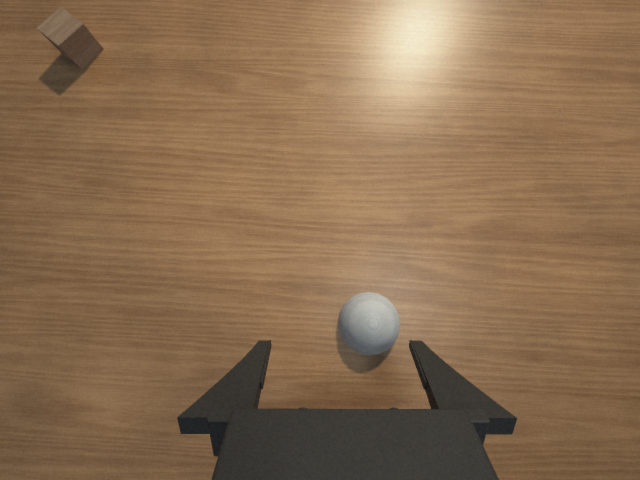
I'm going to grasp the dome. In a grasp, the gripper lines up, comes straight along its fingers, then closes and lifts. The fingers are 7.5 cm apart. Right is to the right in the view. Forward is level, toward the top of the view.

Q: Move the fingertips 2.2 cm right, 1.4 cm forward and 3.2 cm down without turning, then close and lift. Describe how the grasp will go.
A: It slips out of the fingers as they lift.

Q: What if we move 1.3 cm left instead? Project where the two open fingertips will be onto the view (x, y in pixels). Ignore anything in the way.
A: [247, 343] and [385, 343]

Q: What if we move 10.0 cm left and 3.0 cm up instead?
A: [42, 348] and [206, 348]
